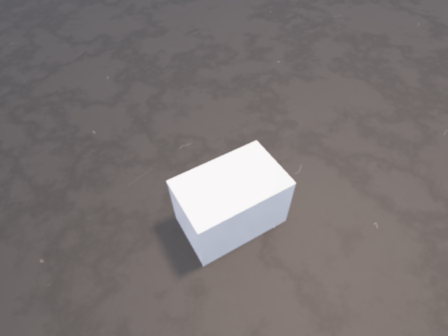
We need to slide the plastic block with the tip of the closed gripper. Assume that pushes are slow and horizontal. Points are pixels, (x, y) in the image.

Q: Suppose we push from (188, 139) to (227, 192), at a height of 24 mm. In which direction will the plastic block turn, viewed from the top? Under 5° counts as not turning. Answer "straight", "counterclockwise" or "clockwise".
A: straight
